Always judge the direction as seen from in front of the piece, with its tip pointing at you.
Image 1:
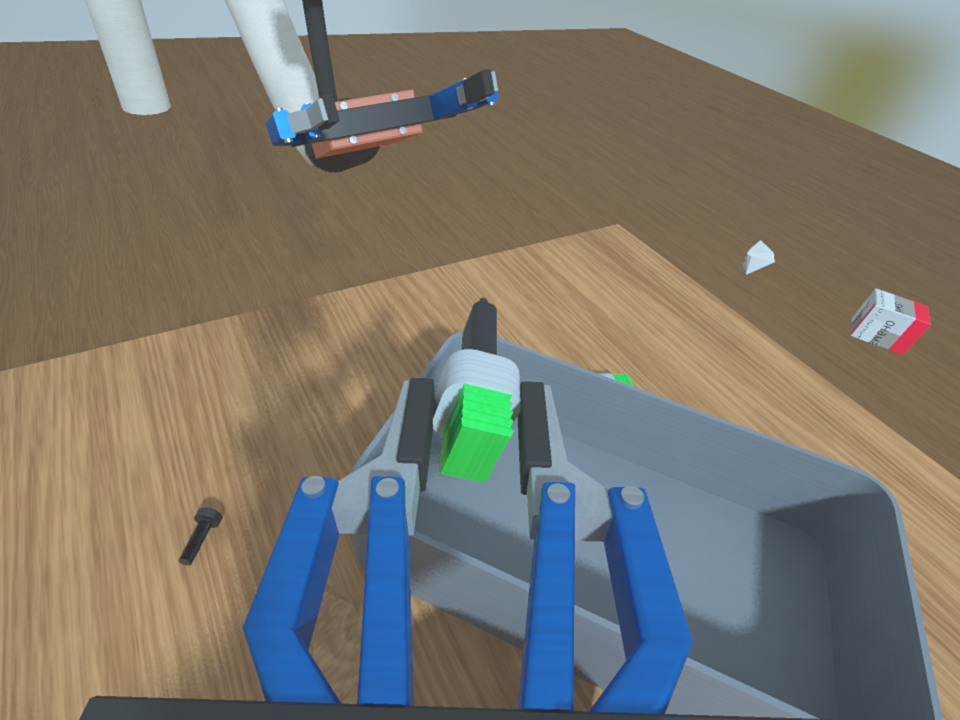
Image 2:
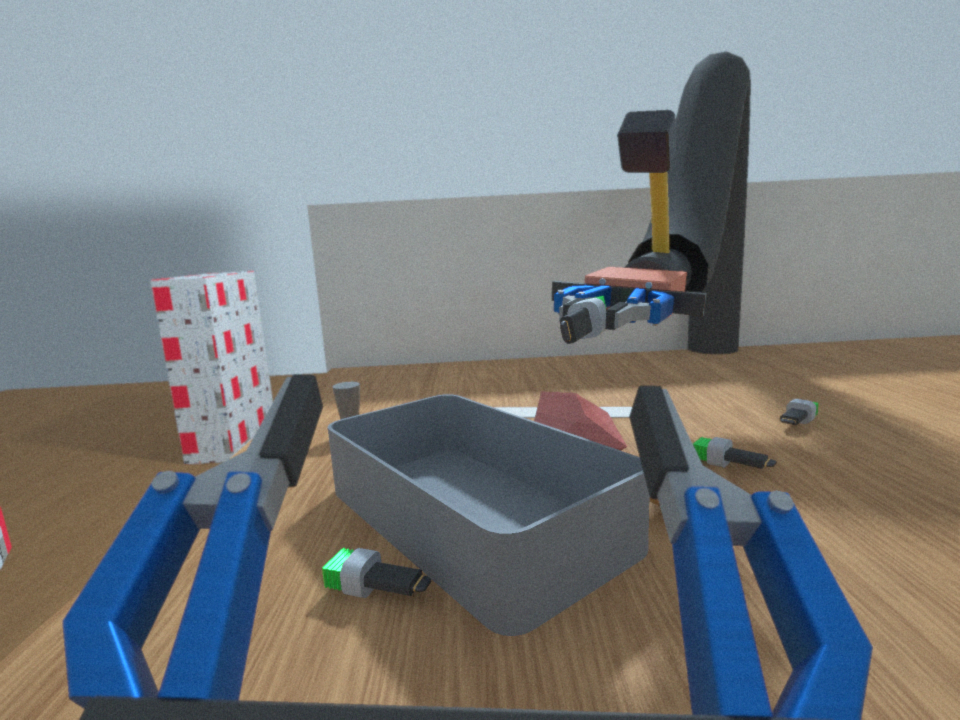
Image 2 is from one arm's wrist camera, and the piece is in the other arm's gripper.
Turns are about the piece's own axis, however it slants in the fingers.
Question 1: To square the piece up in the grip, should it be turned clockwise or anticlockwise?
clockwise

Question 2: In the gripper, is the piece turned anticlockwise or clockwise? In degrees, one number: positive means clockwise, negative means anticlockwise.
-16

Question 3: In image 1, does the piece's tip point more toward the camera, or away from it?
away

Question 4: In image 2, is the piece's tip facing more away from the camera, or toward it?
toward
